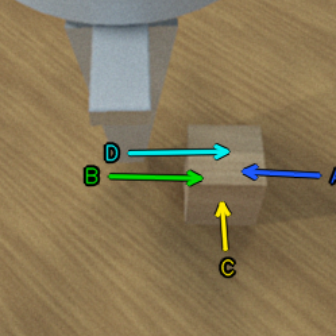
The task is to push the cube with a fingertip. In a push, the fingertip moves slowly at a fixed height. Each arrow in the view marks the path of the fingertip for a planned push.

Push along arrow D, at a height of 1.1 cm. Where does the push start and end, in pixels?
From (129, 153) to (226, 151)

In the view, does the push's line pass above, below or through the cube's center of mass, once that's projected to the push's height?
Above it

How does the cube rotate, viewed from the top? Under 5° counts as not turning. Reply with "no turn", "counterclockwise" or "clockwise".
clockwise
